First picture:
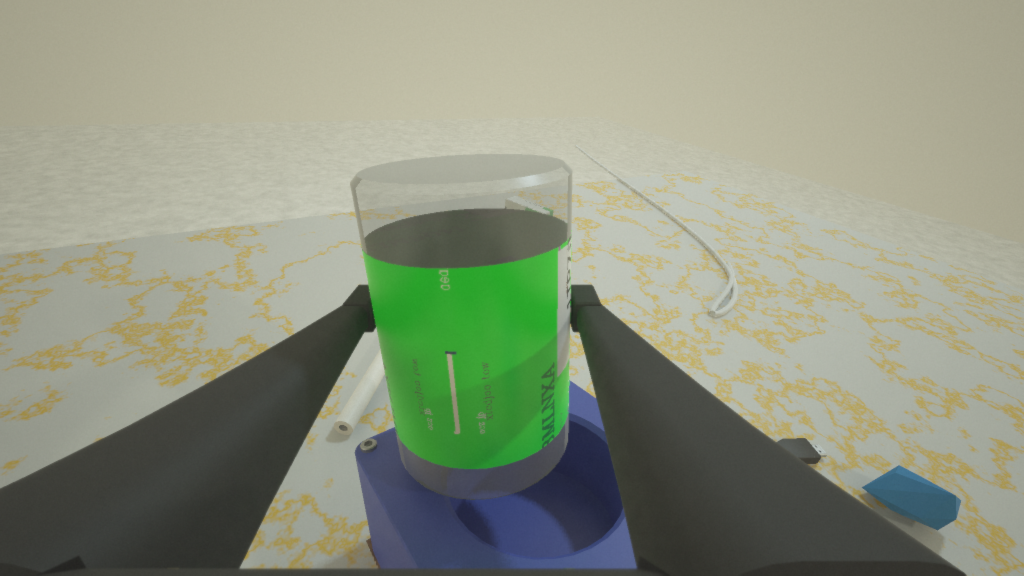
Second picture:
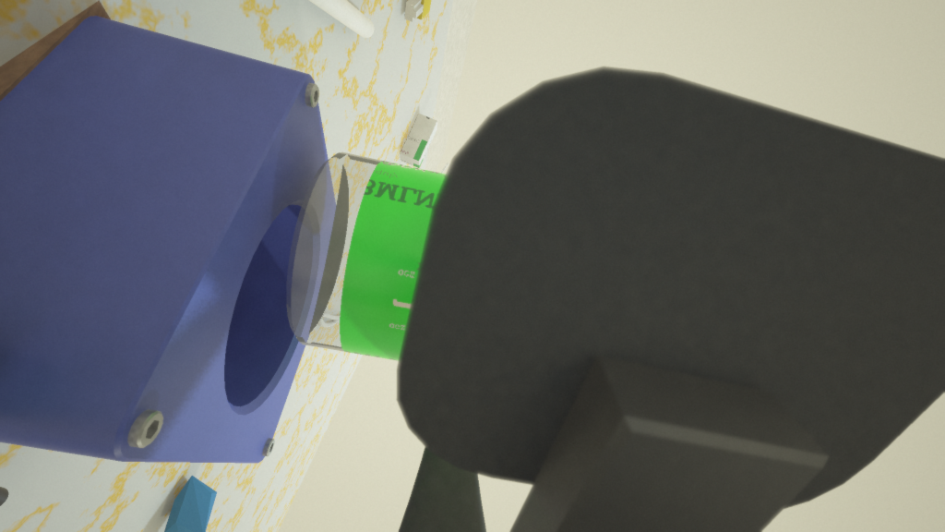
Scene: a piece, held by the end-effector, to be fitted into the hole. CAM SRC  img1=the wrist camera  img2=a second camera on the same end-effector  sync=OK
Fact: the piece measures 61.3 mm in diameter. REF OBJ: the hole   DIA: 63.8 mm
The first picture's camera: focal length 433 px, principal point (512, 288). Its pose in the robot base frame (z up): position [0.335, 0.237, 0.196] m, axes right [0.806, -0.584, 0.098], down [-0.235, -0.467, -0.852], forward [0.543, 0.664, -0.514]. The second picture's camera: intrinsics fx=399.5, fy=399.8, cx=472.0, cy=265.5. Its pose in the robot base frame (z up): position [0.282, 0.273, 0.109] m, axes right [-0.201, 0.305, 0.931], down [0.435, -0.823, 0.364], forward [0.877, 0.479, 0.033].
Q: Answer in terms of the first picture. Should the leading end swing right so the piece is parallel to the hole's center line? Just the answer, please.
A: no

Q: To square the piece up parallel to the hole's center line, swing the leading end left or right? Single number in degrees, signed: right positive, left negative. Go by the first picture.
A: -2.2

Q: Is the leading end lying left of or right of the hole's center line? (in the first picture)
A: left

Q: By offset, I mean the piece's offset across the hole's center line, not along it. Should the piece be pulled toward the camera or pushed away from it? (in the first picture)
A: pulled

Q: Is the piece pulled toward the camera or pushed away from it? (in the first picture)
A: pushed
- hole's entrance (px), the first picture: (535, 467)
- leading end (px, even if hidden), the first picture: (484, 433)
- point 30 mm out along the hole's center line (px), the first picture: (537, 399)
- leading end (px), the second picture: (323, 247)
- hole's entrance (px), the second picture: (283, 303)
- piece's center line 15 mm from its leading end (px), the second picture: (370, 256)
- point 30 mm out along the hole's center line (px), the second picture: (376, 323)
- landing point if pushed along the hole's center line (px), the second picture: (296, 241)
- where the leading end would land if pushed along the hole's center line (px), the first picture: (485, 451)

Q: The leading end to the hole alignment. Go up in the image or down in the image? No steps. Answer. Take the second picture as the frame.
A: down

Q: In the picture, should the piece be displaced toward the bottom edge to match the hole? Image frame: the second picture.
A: Yes
